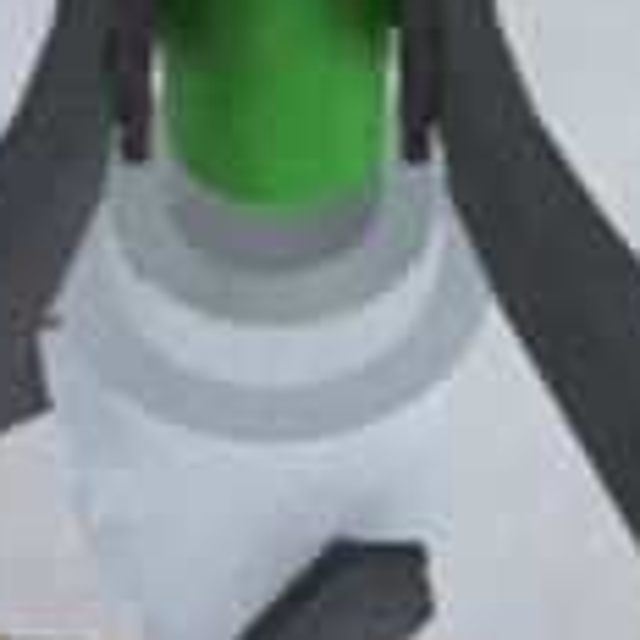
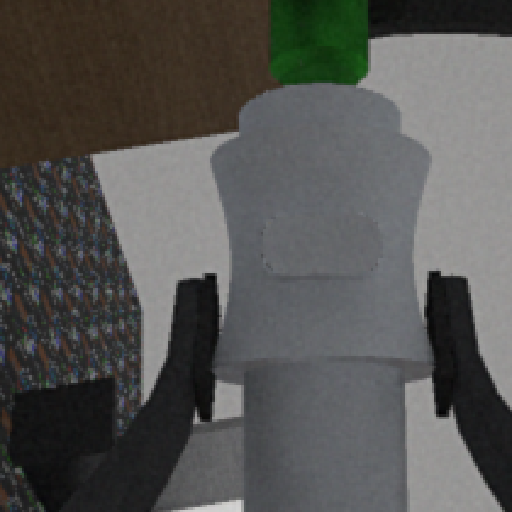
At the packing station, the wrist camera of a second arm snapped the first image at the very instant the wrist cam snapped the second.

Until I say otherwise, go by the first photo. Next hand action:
It's lined up and straight, so push it straight on.
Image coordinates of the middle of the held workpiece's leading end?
[272, 183]
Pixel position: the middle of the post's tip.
[273, 131]
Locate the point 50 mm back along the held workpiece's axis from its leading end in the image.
[267, 498]
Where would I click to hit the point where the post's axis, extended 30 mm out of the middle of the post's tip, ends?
[270, 345]
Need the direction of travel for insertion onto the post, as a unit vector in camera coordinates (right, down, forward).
[0.01, -0.67, -0.74]
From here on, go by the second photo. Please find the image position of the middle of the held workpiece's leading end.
[320, 117]
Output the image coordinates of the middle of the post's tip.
[319, 80]
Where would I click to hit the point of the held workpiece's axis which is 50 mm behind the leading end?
[324, 414]
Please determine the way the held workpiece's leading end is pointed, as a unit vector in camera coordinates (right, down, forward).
[-0.02, -0.98, 0.20]
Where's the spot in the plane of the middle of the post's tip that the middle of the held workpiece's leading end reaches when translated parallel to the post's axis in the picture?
[319, 80]
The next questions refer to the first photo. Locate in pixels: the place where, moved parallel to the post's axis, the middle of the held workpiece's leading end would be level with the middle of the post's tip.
[273, 131]
